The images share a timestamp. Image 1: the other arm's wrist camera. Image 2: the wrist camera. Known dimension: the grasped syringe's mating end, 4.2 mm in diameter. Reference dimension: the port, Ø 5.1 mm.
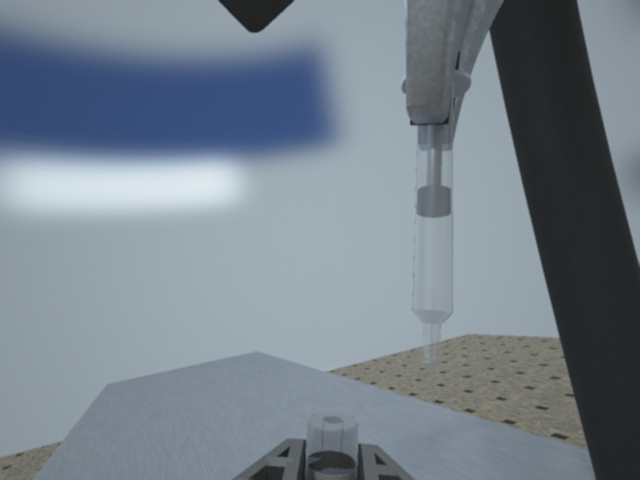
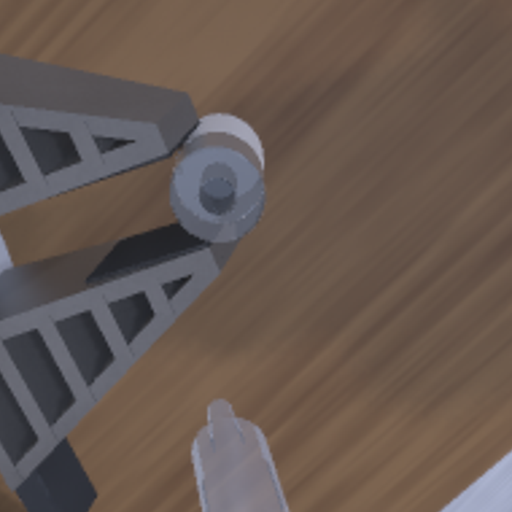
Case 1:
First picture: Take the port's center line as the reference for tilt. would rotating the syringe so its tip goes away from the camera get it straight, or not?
yes

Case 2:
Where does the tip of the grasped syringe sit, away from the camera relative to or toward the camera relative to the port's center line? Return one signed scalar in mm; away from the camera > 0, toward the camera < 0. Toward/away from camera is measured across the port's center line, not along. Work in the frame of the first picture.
-6.1

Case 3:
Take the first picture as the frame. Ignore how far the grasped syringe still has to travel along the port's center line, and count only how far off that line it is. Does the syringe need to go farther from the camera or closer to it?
Farther from the camera, by 6.1 mm.

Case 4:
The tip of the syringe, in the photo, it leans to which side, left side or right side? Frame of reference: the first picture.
left
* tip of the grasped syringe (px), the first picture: [431, 364]
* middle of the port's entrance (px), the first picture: [332, 419]
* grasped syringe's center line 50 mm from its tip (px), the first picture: [434, 168]
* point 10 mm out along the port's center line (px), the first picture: [334, 379]
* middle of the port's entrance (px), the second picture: [217, 196]
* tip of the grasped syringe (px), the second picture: [219, 410]
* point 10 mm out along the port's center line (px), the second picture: [215, 216]
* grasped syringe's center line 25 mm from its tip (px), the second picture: [242, 501]
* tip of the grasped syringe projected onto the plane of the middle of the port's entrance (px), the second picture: [222, 362]
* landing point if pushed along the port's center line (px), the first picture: [431, 440]

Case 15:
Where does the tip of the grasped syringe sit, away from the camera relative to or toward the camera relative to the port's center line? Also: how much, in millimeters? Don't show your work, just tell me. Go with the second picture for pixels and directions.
away, 24.1 mm

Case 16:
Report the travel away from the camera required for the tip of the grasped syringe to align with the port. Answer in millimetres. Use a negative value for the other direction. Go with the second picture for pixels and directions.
-24.1
